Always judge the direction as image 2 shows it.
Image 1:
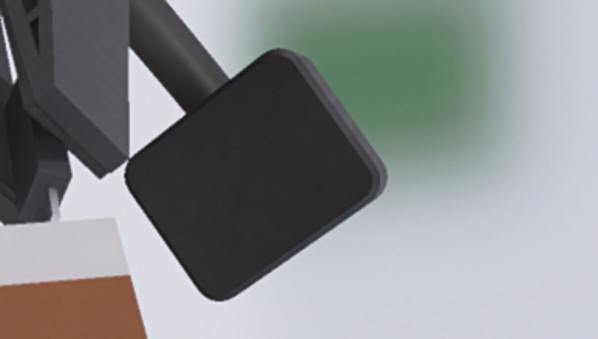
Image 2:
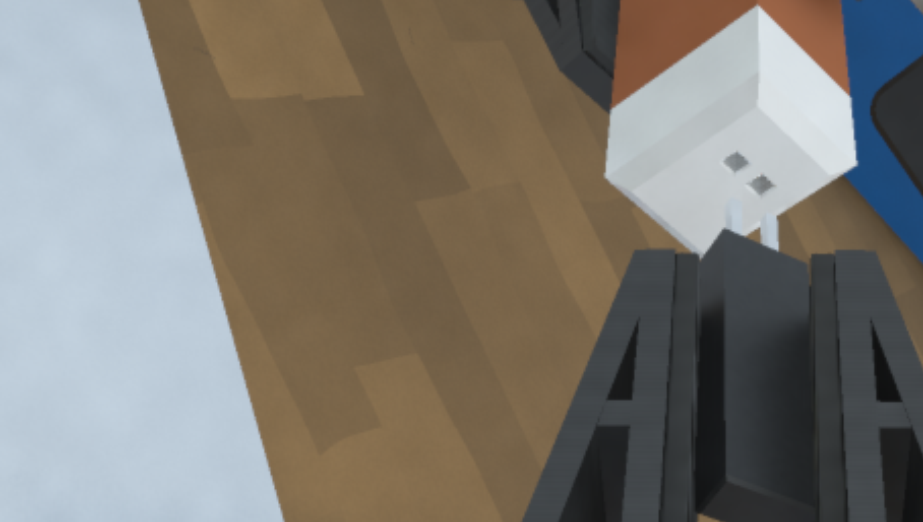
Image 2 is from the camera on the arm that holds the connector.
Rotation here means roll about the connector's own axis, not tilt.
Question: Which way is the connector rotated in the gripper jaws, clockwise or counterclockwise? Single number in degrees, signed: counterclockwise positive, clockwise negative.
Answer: -30
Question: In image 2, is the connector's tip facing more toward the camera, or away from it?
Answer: Away
